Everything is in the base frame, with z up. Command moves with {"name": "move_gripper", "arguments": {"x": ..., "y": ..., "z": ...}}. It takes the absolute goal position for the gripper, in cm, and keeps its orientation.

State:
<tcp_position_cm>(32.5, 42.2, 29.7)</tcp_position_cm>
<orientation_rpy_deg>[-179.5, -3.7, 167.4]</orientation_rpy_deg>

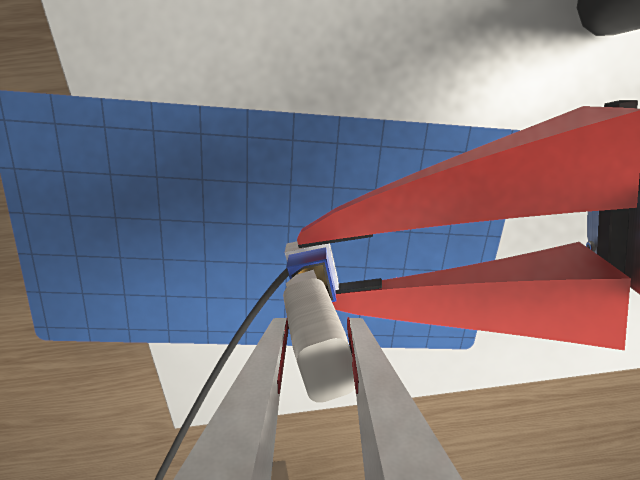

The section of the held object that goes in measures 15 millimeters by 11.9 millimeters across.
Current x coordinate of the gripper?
32.5
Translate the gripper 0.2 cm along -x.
{"name": "move_gripper", "arguments": {"x": 32.3, "y": 42.2, "z": 29.7}}
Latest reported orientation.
[-179.5, -3.7, 167.4]
